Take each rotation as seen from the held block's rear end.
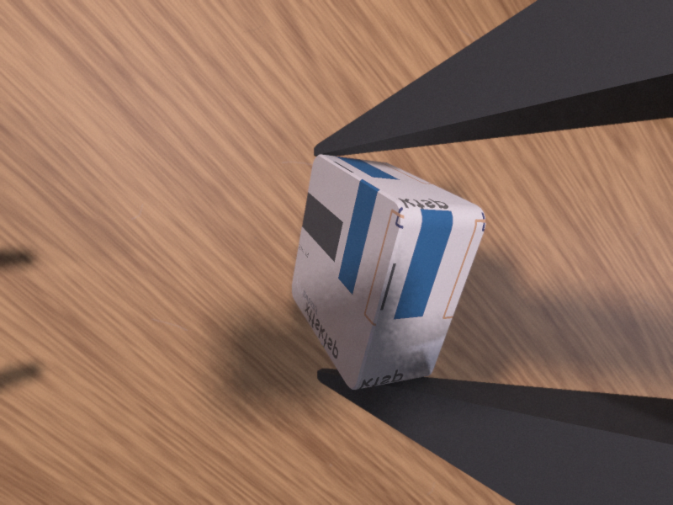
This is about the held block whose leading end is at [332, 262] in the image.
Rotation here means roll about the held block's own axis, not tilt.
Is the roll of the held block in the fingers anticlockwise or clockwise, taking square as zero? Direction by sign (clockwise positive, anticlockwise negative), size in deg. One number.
-27
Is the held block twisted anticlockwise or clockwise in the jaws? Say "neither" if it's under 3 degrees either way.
anticlockwise
